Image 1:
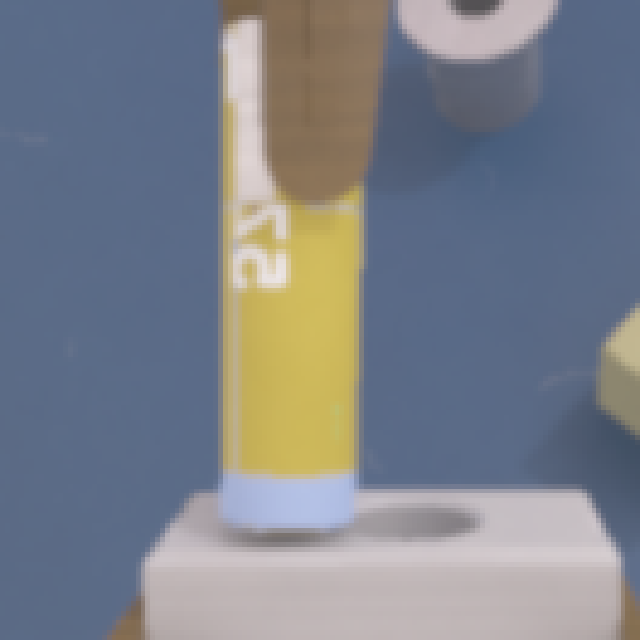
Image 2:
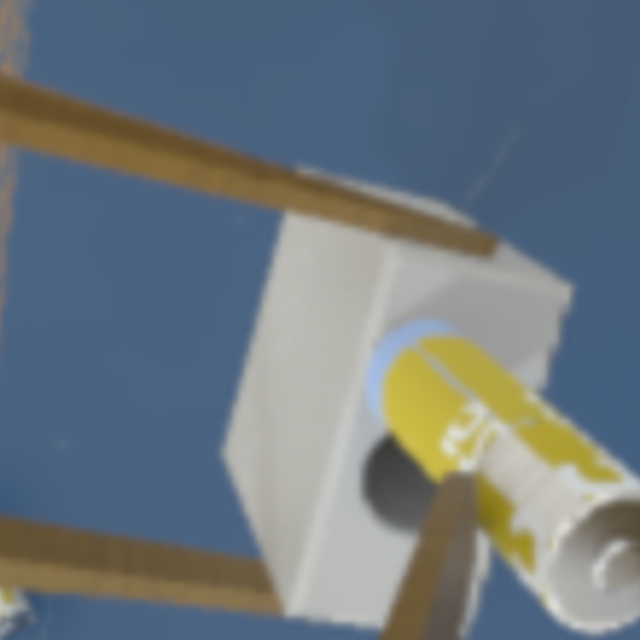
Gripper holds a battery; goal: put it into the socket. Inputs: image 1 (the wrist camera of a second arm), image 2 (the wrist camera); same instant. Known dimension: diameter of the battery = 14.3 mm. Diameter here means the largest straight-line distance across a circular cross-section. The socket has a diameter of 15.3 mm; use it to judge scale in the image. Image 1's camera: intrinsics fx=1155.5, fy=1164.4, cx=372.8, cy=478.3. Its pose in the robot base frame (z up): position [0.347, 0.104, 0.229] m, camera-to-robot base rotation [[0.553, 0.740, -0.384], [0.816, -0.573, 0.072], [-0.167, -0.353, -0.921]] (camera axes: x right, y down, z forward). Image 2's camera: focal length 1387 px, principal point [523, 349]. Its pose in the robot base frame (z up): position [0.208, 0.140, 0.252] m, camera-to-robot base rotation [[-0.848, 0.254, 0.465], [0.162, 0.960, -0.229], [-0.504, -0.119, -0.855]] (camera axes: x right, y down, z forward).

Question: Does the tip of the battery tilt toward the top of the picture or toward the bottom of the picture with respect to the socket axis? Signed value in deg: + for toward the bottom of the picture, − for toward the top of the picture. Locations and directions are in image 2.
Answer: -4
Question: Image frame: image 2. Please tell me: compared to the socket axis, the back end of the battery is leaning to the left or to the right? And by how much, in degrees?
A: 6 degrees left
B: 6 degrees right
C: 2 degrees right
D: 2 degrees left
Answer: B
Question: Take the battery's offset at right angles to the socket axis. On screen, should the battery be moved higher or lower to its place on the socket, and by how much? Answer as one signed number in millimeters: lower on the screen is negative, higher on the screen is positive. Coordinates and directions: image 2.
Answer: -14 mm
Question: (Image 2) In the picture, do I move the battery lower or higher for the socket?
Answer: Move it lower in the picture.
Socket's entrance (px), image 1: [410, 518]
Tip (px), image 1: [288, 519]
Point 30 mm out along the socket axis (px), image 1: [406, 242]
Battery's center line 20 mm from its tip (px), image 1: [290, 331]
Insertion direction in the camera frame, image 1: [0.02, 0.97, 0.25]
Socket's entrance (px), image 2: [424, 476]
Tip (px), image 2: [420, 374]
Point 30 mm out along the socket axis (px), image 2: [498, 576]
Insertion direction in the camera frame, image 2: [-0.33, -0.27, 0.91]
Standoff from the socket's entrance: 1 mm
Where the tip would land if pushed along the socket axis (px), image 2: [417, 371]
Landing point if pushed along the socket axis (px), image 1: [288, 531]
